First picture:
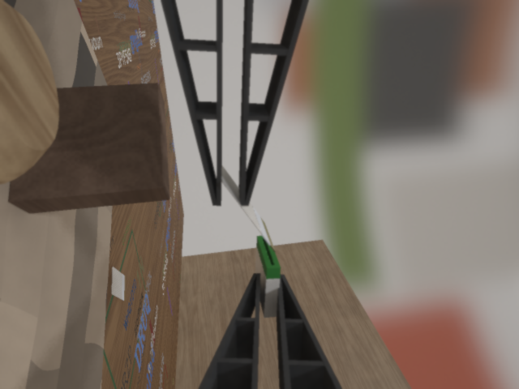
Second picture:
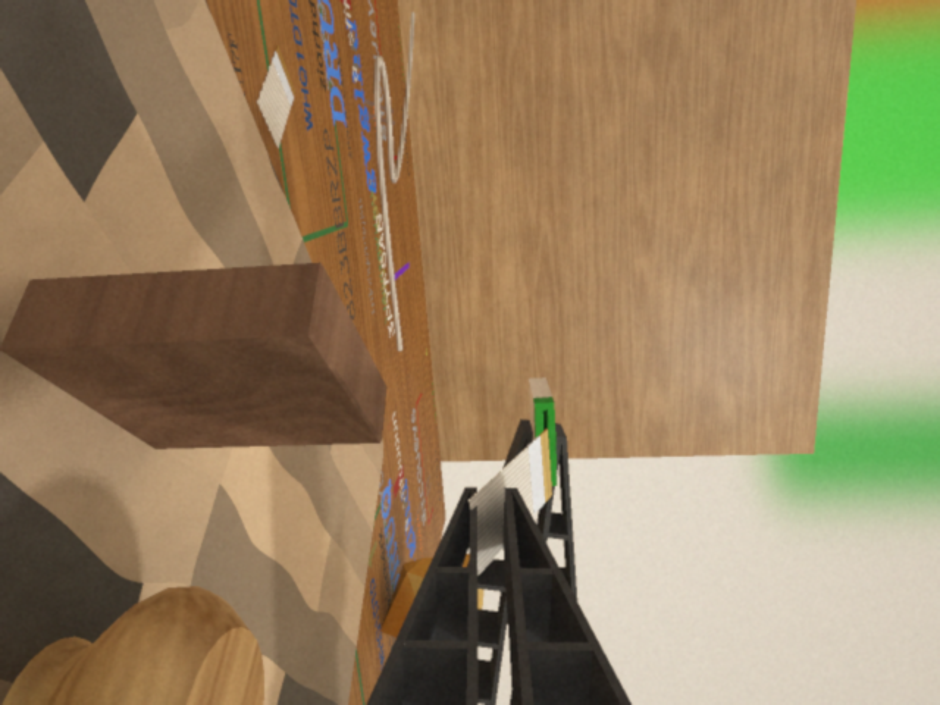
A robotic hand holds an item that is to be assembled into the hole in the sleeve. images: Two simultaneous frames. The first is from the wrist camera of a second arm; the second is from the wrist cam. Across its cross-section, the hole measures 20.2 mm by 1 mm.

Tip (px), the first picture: (269, 236)
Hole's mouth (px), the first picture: (267, 250)
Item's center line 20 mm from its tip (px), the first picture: (243, 201)
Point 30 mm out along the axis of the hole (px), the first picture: (272, 181)
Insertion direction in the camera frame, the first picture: [-0.04, 0.92, 0.39]
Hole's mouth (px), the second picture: (546, 445)
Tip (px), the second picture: (549, 462)
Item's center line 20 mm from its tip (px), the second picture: (510, 501)
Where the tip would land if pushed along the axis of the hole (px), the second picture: (546, 451)
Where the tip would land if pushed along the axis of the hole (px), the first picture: (268, 252)

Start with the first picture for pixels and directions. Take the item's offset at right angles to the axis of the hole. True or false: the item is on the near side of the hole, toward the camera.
True

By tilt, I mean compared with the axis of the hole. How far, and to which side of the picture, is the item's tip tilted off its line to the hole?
31° to the right

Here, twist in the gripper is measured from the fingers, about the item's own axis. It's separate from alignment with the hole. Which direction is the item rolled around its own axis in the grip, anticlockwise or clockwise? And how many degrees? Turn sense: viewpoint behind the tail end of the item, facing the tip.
8° anticlockwise

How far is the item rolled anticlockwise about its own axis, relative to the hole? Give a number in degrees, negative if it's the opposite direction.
0

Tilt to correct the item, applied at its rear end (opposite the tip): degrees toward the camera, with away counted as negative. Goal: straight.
-15°

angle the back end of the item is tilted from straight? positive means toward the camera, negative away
+15°
